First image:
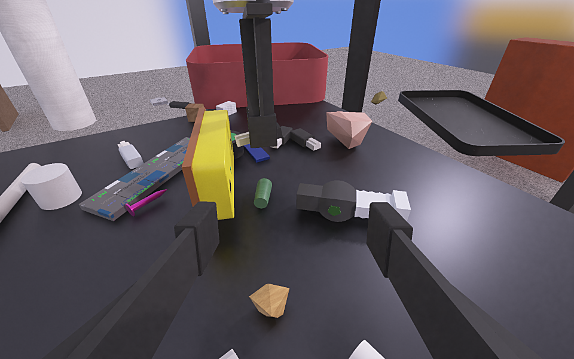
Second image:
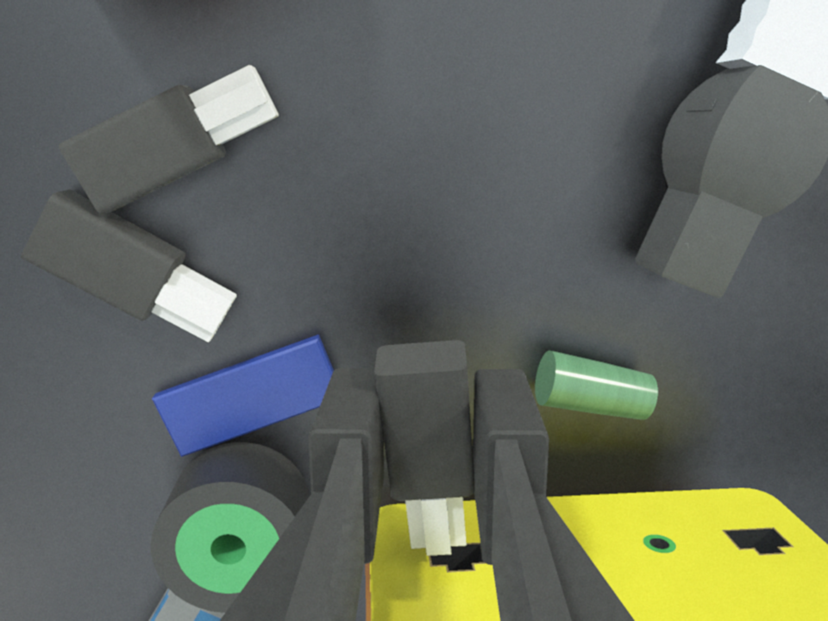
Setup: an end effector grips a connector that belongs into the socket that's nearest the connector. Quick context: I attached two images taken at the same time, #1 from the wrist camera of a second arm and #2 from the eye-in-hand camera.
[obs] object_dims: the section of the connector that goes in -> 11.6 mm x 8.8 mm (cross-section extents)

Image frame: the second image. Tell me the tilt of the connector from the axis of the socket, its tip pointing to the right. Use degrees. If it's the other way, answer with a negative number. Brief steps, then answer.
Tip at (438, 536)
30 mm back along its center line: (427, 421)
If it were straight, that would be at (439, 408)
The difference has a component of 11.7 px to the left
At about 4.98 px/mm, that's 11.7 / 4.98 = 2.3 mm
Its tail end leans asin(2.3 / 30) = 4° that way, so its tip points to the right
=> 4

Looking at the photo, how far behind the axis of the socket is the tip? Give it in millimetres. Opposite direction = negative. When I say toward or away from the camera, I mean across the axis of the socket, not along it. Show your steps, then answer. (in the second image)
The second image: tip at (438, 536), socket at (457, 554)
The first image: tip at (236, 141), socket at (231, 144)
Let g be the gap along the axis, d the offset away from the second image's camera, and s the offset to the right in the second image
s ≈ -4.1 mm
In the second image it looks 3.5 mm out along the axis: 0.82 g + 0.58 d + 0.01 s = 3.5
In the first image it looks -2.1 mm across the axis (down is positive): 0.94 d + 0.33 s = -2.1
Solving: g = 4.9 mm, d = -0.8 mm
=> -0.8

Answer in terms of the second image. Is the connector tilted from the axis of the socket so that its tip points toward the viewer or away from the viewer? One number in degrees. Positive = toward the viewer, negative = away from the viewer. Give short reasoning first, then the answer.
If it were straight, the connector would be seen about 56° from end-on
It's seen about 46° from end-on
Its tail end leans 56 - 46 = 10° toward the viewer, so its tip points away from the viewer
=> -10
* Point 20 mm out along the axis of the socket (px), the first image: (252, 142)
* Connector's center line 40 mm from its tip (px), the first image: (275, 131)
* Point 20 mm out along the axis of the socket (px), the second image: (458, 472)
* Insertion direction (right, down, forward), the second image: [0.00, 0.96, 0.27]
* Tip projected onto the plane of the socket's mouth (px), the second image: (438, 555)
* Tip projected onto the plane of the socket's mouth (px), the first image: (231, 142)
